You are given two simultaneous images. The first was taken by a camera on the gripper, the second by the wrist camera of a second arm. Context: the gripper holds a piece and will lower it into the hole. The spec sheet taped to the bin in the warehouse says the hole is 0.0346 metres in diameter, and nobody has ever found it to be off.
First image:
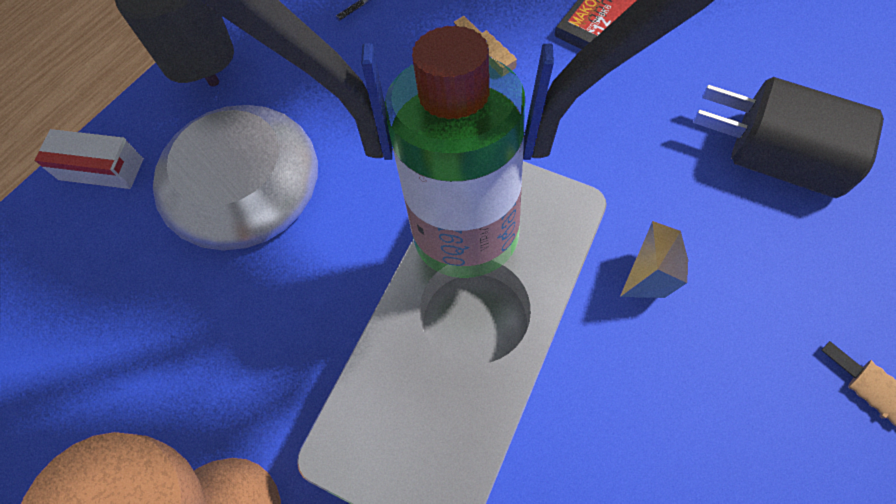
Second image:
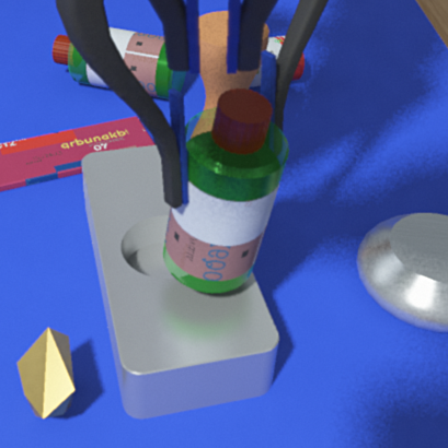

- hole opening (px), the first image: (474, 309)
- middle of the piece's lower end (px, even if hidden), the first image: (466, 235)
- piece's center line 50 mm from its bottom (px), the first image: (456, 121)
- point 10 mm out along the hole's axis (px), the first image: (474, 298)
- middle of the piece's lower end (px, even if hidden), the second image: (207, 259)
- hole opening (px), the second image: (166, 245)
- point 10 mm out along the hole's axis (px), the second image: (166, 226)
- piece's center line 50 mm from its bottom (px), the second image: (232, 158)
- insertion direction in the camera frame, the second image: [-0.05, 0.78, 0.63]
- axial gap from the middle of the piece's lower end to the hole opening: 0.0083 m
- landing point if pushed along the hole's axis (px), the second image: (206, 275)
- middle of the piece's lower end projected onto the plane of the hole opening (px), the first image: (466, 246)

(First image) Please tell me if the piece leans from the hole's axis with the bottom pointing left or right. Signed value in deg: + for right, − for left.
1.5

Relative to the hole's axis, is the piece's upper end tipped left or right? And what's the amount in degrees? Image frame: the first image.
left, 1.5°

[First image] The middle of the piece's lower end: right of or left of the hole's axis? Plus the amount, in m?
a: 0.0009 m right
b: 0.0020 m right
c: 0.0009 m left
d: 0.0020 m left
d

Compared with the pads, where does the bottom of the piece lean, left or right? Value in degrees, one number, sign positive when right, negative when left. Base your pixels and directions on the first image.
3.5

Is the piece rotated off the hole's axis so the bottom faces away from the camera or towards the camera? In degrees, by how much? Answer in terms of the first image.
towards, 8.3°

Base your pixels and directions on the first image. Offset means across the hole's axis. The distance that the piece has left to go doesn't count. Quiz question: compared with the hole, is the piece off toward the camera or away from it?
Away from it

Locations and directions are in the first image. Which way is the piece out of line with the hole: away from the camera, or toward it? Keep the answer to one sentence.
It is out of line away from the camera.
